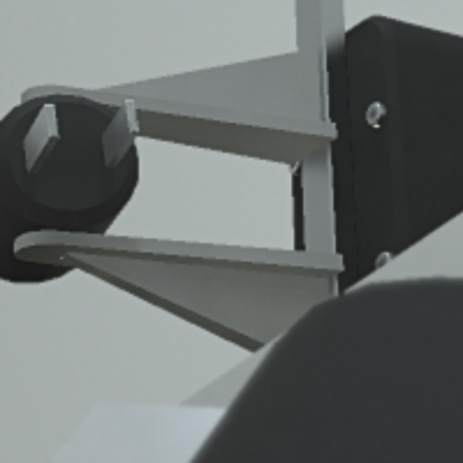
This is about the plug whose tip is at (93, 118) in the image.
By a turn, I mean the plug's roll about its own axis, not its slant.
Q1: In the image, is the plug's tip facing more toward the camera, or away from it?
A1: toward
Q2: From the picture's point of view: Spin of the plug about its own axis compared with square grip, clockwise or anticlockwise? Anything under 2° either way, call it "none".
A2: anticlockwise
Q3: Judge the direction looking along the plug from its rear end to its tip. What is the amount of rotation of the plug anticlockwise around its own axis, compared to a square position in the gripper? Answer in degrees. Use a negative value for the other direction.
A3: -8
